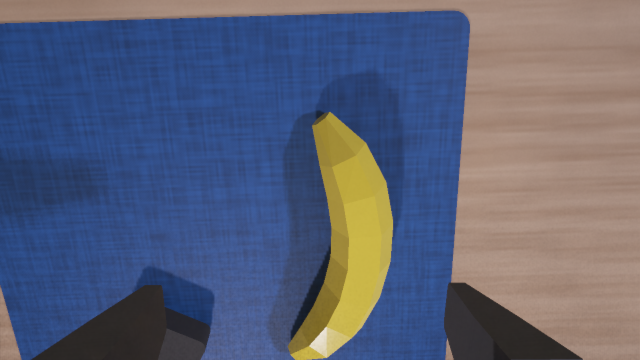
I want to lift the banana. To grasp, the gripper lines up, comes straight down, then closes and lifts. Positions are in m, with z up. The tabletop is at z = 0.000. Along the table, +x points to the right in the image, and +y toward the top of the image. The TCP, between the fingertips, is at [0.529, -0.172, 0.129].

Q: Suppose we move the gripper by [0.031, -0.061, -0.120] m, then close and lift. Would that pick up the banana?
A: Yes.

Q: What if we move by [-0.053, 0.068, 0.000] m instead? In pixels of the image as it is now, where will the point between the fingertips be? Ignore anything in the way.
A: [81, 65]
